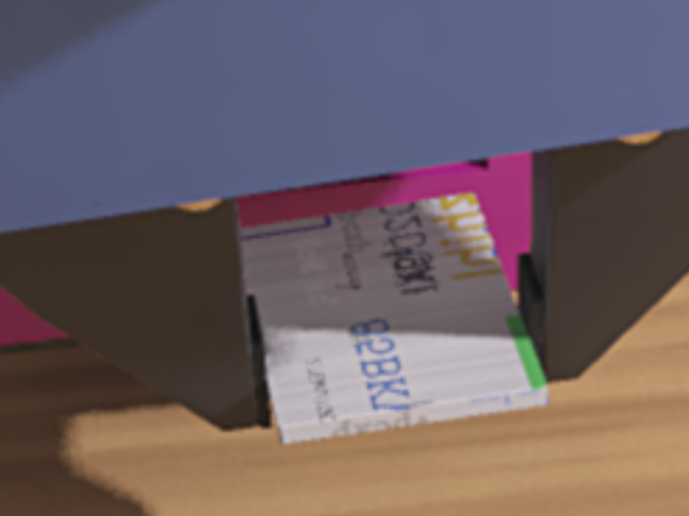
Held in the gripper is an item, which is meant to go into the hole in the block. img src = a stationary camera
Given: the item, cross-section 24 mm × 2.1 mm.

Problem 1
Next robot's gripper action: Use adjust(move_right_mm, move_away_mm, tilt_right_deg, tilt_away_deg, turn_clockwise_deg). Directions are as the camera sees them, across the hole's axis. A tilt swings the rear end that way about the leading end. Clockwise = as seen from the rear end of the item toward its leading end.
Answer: adjust(2.6, -2.3, 1, 6, 5)
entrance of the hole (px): (366, 170)
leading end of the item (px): (354, 219)
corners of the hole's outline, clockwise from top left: (243, 171), (489, 146), (488, 170), (244, 195)
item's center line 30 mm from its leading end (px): (409, 402)
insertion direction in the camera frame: [-0.07, -0.46, 0.89]
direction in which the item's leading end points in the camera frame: [-0.03, -0.37, 0.93]
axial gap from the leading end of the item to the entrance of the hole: 3.8 mm
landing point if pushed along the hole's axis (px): (347, 195)
